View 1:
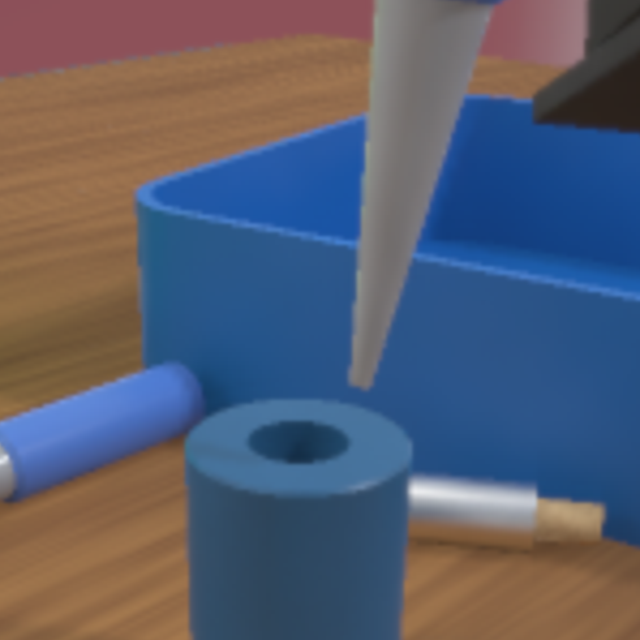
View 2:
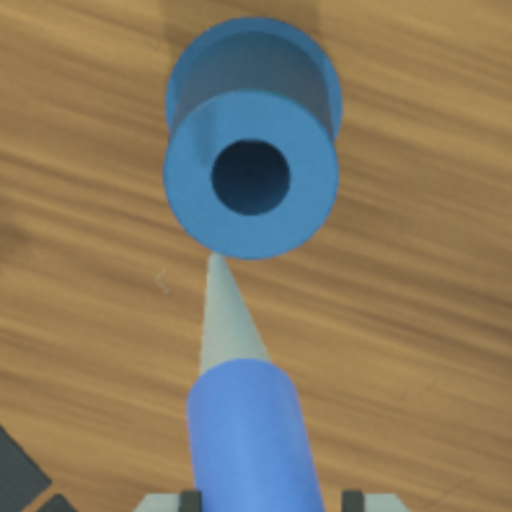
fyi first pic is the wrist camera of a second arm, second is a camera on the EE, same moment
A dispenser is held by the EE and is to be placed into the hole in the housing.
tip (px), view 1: (360, 384)
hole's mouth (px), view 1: (298, 441)
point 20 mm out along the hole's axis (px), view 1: (301, 246)
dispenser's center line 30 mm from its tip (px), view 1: (425, 43)
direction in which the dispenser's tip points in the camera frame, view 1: [-0.15, 0.89, 0.42]
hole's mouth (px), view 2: (250, 177)
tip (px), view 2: (216, 259)
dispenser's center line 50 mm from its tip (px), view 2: (257, 490)
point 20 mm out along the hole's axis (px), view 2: (248, 229)
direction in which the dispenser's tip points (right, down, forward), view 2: [-0.11, -0.53, 0.84]
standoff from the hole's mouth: 9.1 mm
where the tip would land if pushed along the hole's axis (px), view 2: (218, 235)
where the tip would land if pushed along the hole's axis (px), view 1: (356, 472)
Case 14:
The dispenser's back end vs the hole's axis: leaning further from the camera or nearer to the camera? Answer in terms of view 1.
further
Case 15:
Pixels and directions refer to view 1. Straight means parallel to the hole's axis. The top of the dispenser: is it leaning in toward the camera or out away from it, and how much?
Out away from the camera, 4 degrees
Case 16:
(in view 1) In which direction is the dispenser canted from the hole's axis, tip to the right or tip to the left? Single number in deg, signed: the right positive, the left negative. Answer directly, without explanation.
-8
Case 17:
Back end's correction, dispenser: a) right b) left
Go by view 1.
b
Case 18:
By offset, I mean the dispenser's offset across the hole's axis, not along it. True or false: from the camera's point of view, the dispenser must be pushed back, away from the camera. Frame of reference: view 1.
True
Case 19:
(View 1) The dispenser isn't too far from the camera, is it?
No, it isn't.
